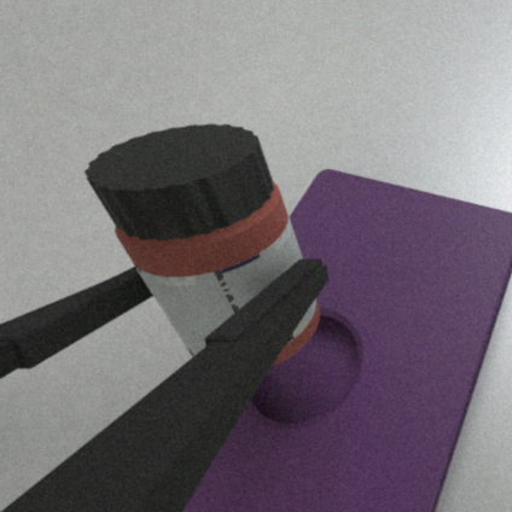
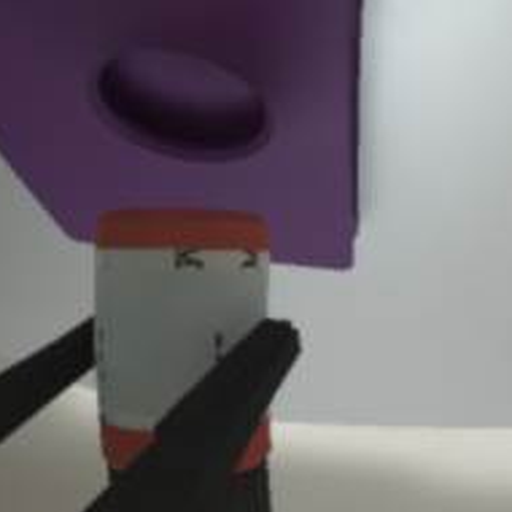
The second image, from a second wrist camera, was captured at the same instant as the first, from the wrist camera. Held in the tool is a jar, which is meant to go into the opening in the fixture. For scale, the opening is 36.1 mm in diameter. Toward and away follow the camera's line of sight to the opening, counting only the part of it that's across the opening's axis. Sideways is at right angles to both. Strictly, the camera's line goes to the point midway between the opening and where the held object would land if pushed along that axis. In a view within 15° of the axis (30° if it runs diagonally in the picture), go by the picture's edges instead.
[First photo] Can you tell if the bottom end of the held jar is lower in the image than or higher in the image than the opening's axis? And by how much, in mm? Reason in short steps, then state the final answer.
Leading end at (260, 332), opening at (301, 364)
Gap along the axis ≈ 20.2 mm
Pushed straight in, it lands at (289, 352)
Its miss has a component of 11.8 px up in the image
Scale that way ≈ 3.09 px/mm
Offset = 11.8 / 3.09 = 3.8 mm
Answer: 3.8 mm higher
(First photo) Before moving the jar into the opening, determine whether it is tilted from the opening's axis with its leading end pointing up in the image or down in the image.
Down
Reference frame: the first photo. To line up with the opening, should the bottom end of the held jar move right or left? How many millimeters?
5.0 mm right
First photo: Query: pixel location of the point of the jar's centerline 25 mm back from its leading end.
(231, 267)
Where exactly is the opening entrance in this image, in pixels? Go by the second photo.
(178, 112)
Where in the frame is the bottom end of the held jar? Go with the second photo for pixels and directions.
(183, 213)
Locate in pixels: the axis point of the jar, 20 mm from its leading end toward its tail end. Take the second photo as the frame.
(181, 322)
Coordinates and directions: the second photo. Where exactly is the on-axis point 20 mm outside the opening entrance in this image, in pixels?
(152, 204)
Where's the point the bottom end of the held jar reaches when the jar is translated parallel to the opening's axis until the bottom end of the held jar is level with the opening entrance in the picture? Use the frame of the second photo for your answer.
(207, 121)
